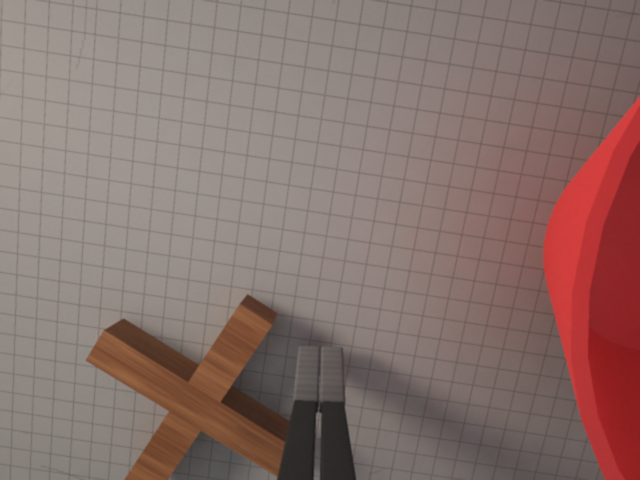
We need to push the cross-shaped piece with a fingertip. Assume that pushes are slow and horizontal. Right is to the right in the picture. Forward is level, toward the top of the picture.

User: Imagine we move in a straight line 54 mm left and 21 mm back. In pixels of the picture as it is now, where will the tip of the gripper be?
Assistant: (191, 399)

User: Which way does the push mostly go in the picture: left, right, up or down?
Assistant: left

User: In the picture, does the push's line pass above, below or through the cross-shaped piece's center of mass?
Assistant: Through it

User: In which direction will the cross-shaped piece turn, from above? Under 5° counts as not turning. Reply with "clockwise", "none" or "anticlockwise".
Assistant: none

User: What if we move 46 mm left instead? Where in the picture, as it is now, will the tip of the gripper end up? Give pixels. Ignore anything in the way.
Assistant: (208, 351)
